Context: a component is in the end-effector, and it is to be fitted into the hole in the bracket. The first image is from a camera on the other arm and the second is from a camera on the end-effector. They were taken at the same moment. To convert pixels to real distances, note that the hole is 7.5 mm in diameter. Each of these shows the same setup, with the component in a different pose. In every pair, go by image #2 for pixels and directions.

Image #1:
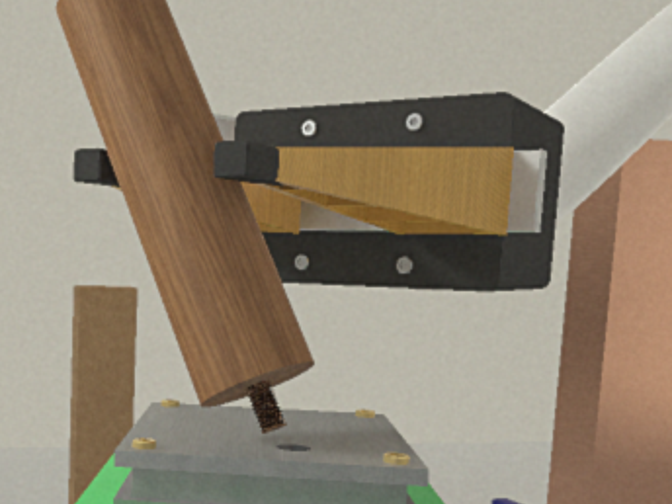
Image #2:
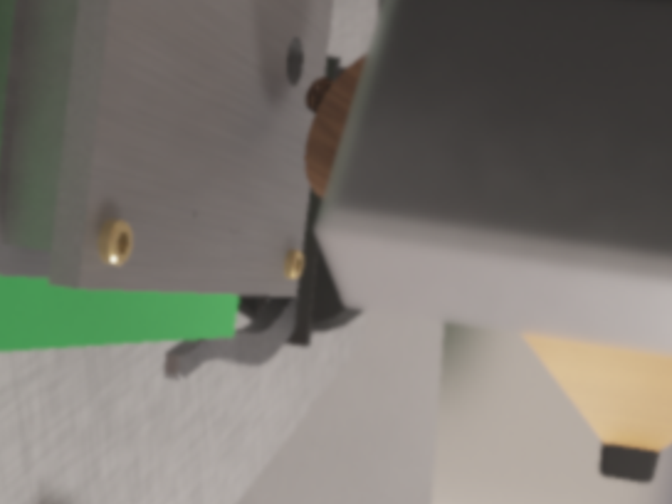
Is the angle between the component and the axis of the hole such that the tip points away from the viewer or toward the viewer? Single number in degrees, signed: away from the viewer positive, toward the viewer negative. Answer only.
+19
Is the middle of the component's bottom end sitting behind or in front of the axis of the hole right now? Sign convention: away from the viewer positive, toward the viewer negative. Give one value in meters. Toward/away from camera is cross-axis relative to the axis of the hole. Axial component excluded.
+0.0001
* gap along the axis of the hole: 0.0039 m

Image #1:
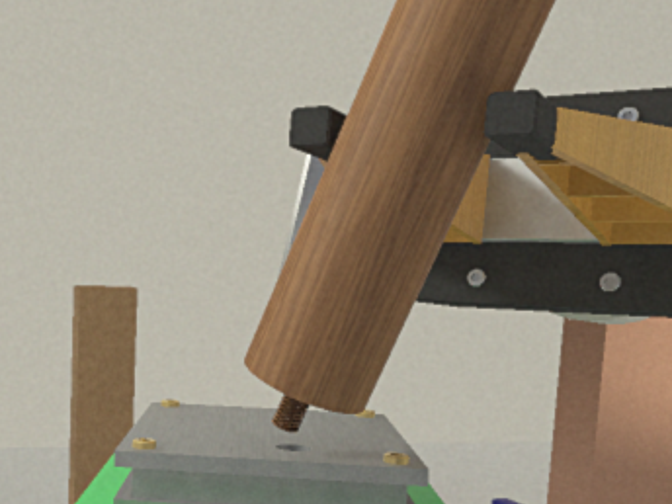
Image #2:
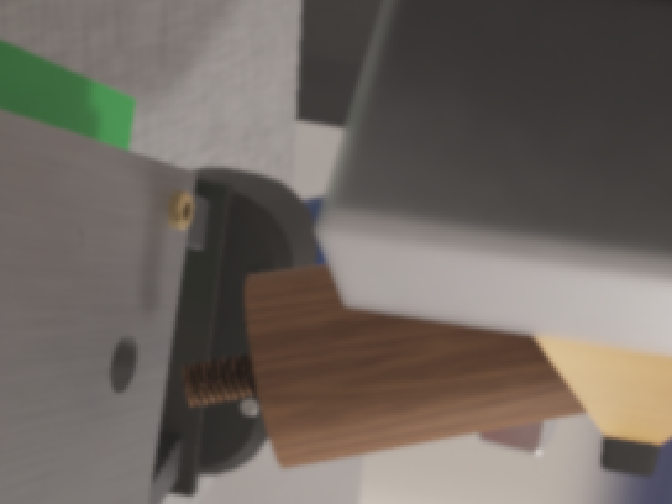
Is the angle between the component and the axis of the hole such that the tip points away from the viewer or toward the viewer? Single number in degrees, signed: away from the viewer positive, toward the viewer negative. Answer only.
-8
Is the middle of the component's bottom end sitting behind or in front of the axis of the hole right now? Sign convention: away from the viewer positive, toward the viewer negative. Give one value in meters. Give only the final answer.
+0.0076
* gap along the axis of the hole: 0.0057 m

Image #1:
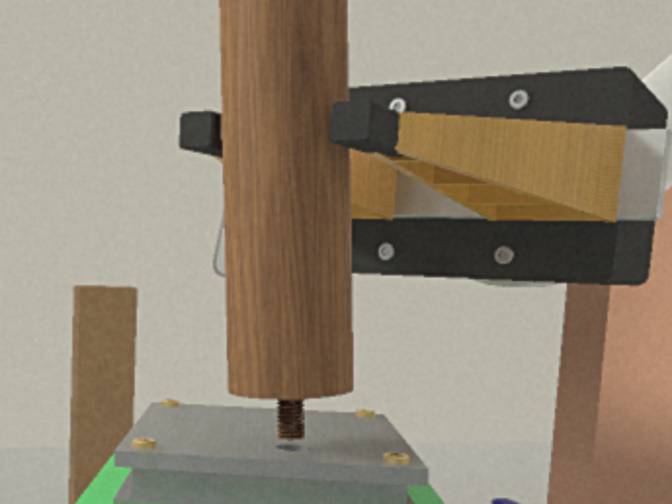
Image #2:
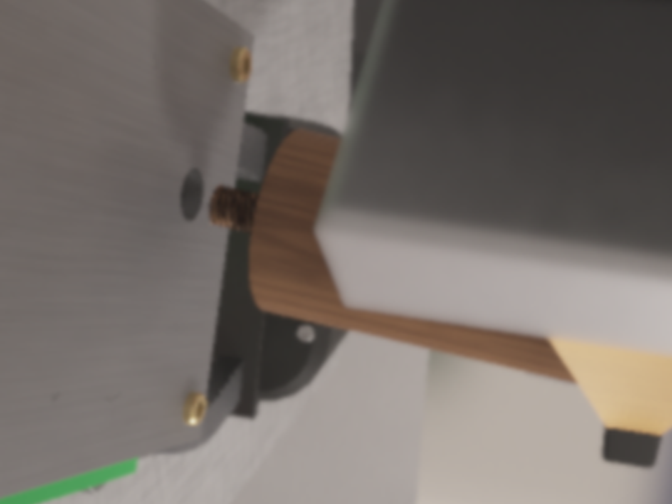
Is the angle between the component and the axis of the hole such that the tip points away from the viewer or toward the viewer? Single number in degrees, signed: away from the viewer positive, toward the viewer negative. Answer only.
-1
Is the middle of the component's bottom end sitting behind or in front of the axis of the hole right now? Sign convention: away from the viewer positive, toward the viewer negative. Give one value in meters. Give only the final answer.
+0.0024
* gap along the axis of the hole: 0.0026 m

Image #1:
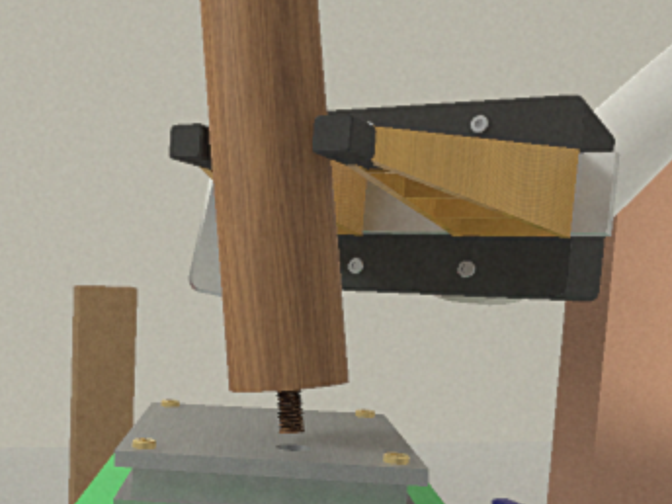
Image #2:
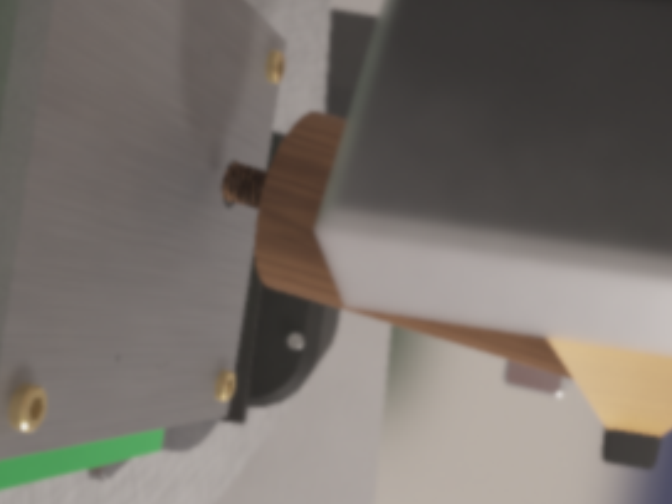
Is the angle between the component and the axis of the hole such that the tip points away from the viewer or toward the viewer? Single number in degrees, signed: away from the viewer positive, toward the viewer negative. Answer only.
+4
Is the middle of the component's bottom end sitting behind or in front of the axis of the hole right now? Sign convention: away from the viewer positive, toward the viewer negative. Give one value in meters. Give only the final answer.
-0.0066
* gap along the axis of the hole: 0.0022 m

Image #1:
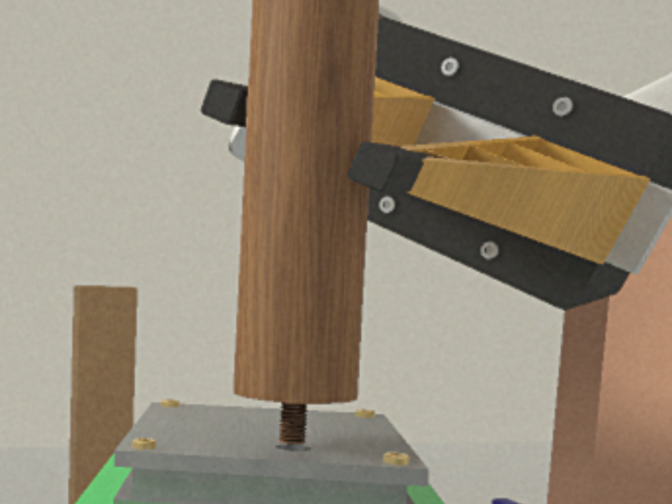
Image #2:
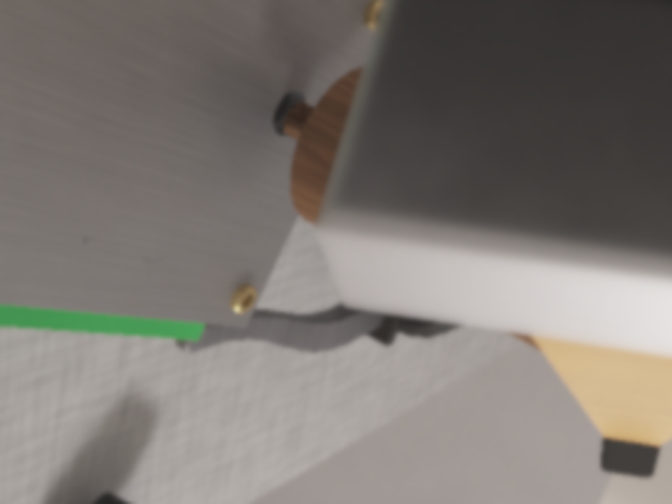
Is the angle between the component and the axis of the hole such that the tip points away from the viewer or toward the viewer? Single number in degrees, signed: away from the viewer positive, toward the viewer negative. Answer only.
0
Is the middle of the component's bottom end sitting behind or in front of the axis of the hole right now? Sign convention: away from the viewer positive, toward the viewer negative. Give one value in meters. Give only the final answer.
+0.0002
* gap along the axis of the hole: 0.0013 m

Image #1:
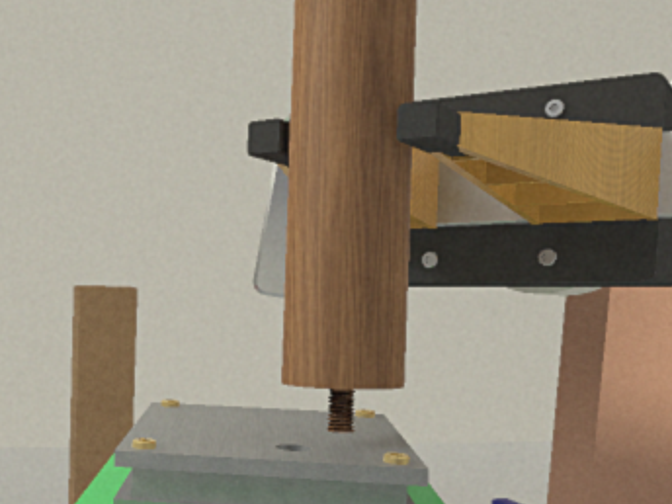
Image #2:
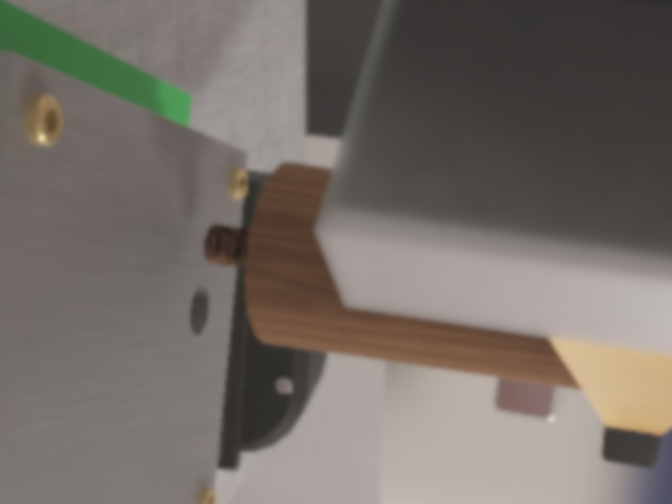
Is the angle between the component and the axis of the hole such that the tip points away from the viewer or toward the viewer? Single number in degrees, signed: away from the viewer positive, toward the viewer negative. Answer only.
+3
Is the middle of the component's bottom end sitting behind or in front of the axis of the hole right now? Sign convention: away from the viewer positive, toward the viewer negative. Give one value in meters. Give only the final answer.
-0.0065
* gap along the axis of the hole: 0.0031 m
